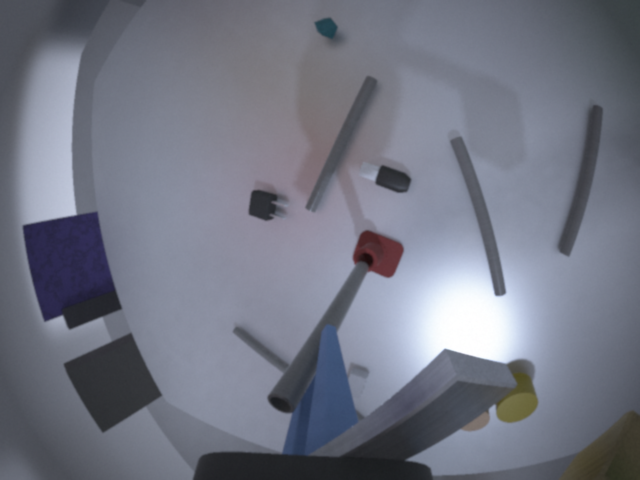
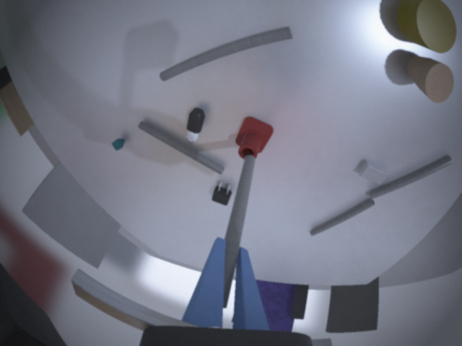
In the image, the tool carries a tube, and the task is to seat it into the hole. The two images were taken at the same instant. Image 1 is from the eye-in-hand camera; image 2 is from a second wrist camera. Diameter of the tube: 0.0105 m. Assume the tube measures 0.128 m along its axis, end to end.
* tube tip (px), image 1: (361, 268)
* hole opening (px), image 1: (365, 260)
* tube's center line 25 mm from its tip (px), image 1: (353, 282)
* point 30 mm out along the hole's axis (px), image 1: (352, 272)
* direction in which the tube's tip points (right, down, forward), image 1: [0.31, -0.25, 0.91]
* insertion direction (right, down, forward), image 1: [0.41, -0.17, 0.90]
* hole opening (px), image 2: (247, 153)
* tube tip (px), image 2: (250, 159)
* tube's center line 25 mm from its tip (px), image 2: (246, 177)
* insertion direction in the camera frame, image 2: [0.25, -0.70, 0.67]
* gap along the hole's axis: 7.6 mm
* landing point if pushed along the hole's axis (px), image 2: (251, 154)
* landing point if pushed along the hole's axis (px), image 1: (364, 265)

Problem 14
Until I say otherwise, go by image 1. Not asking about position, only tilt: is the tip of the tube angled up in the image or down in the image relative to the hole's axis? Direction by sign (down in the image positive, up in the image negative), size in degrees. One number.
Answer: -4.3

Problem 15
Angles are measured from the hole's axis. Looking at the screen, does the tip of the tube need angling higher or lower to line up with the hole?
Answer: Lower

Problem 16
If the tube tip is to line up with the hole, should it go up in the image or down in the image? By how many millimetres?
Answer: 4.0 mm up

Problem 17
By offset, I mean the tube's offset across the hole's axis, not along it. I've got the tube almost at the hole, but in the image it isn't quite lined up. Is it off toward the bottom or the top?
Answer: bottom

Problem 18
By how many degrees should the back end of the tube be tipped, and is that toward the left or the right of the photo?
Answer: 5.6°, toward the left.

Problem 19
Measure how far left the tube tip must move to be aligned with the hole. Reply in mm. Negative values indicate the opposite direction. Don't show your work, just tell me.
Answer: -0.6

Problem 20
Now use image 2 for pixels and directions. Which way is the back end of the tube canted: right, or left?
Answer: It's canted right.

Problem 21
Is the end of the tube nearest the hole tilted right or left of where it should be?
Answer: left
